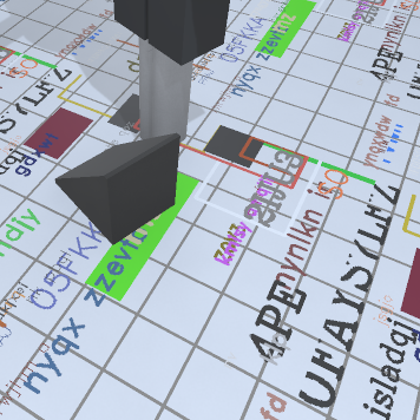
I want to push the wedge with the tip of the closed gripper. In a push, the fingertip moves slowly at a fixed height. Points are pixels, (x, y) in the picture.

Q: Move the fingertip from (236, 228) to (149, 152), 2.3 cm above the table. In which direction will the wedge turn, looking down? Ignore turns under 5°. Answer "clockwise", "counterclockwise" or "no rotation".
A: counterclockwise
